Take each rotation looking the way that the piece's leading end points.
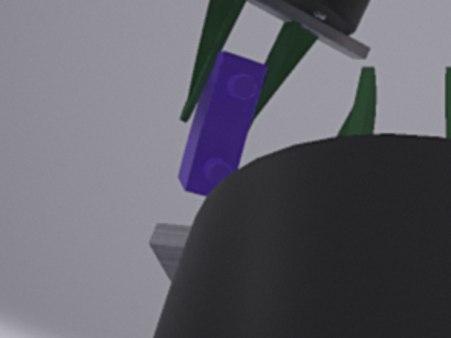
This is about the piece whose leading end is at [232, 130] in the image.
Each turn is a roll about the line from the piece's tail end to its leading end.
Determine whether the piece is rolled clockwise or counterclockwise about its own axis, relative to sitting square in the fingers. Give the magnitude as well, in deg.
8 degrees clockwise
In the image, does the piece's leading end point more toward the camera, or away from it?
toward
